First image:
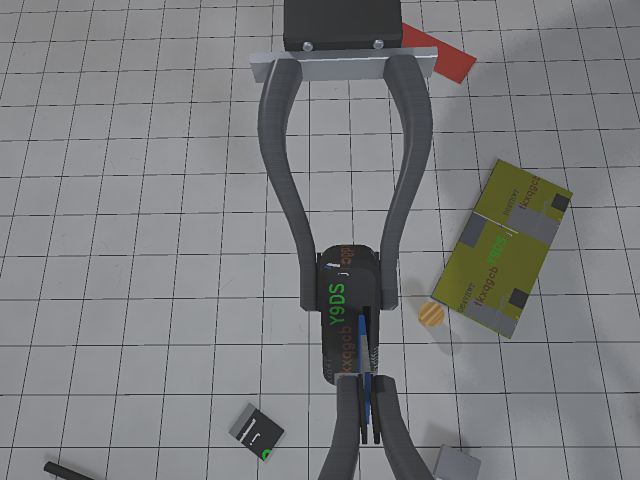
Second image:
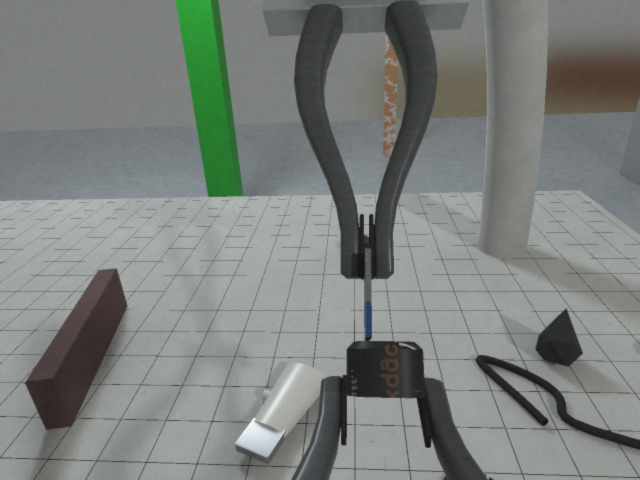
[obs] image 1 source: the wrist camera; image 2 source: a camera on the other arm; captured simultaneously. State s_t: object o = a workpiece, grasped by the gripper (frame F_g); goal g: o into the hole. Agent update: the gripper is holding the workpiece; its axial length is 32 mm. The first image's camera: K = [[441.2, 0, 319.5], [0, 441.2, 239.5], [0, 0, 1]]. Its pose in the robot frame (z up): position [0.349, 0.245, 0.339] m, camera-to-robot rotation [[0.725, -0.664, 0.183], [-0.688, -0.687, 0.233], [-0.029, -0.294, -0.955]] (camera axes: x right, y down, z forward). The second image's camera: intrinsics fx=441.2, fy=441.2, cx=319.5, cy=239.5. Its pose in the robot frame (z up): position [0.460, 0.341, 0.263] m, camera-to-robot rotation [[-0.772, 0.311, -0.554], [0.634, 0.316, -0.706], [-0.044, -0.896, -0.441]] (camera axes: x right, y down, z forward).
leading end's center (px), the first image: (361, 339)
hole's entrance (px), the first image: (366, 332)
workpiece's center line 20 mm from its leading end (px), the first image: (364, 374)
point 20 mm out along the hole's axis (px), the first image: (370, 366)
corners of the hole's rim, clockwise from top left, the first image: (363, 307), (369, 307), (368, 356), (362, 356)
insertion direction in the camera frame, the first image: [0.02, -0.42, 0.91]
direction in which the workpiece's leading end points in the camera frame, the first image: [0.02, -0.42, 0.91]
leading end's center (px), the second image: (368, 339)
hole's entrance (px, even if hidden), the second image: (362, 345)
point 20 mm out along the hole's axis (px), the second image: (361, 290)
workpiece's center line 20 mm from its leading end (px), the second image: (367, 286)
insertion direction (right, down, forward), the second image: [-0.02, 0.96, -0.27]
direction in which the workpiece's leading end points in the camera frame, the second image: [-0.02, 0.96, -0.27]
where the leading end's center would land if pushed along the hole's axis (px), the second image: (368, 345)
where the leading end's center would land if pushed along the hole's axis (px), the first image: (360, 336)

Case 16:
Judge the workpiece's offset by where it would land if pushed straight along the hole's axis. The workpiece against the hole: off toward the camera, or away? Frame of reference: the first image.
away

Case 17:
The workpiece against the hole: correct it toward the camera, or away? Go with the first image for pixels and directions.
toward the camera

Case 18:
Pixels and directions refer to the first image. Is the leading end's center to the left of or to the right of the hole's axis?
left

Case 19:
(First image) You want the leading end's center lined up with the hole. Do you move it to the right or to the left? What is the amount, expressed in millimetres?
2 mm right

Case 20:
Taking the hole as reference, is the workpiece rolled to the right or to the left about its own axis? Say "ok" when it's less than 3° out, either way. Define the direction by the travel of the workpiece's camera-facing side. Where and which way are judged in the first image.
ok
